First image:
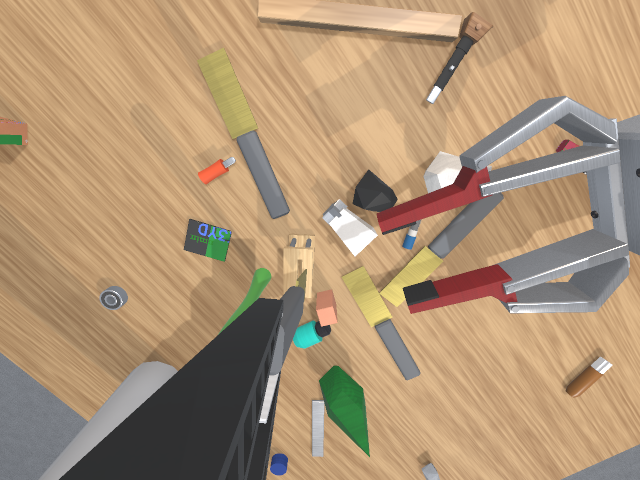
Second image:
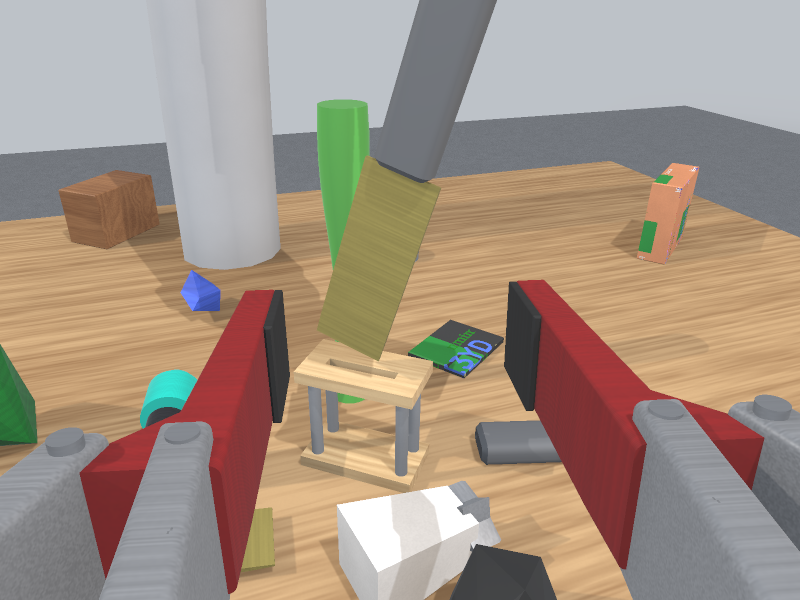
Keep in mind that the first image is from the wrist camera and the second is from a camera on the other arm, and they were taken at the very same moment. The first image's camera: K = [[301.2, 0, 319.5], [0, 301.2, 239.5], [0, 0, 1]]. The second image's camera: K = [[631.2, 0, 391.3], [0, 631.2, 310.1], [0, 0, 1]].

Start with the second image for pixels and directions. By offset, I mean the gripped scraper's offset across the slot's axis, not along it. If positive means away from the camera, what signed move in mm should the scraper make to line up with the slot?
+4.7 mm

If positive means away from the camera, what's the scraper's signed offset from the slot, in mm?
-4.7 mm

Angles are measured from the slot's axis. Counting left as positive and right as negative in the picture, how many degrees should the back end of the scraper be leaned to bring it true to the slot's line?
15.8°

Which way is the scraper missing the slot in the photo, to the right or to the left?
It's missing it to the left.

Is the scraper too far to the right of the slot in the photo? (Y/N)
N

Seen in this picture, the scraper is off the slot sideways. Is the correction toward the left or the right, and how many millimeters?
Toward the right, 5.0 mm

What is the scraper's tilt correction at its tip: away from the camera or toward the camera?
The tip needs 5.1° toward the camera.

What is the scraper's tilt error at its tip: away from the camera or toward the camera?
The tip is off by 5.1° away from the camera.
